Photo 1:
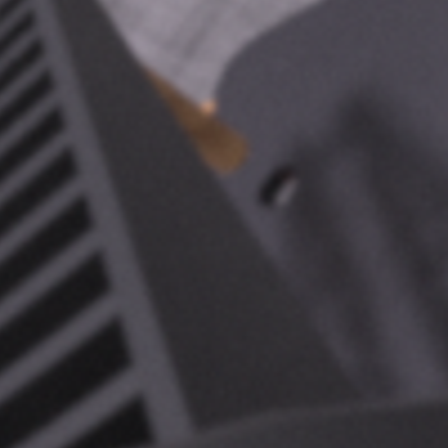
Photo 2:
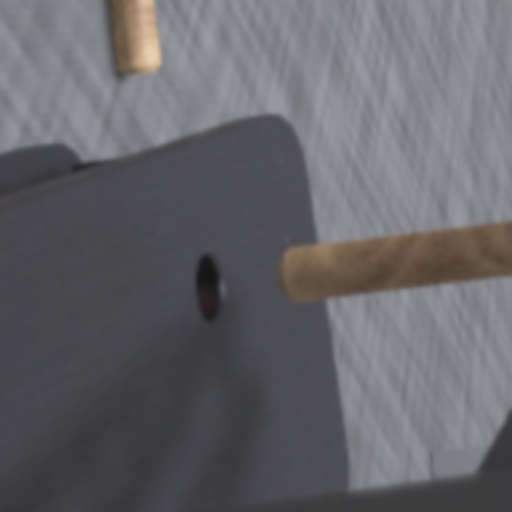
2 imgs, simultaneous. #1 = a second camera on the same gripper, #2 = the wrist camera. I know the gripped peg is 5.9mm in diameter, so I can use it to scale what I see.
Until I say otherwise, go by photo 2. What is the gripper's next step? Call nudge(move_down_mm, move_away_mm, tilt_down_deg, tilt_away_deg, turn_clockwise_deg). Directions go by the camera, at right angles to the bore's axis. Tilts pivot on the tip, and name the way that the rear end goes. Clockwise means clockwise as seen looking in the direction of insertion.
nudge(0.2, 0.1, 0, 0, 0)
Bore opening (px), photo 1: [276, 185]
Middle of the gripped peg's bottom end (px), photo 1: [237, 158]
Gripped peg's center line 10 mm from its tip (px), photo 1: [190, 124]
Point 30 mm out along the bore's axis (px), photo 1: [136, 81]
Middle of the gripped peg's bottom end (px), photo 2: [285, 276]
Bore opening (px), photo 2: [210, 287]
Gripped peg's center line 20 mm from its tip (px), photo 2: [463, 254]
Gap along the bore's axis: 8.6 mm
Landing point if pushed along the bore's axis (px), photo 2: [209, 285]
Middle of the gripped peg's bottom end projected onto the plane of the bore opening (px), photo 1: [275, 186]
